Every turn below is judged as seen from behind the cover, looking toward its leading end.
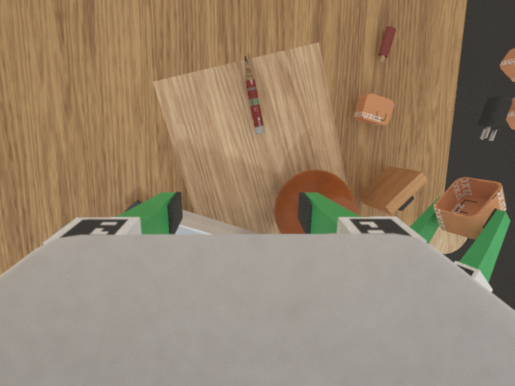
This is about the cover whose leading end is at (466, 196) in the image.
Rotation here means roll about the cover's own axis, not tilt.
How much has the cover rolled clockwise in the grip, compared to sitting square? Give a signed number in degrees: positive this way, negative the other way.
2
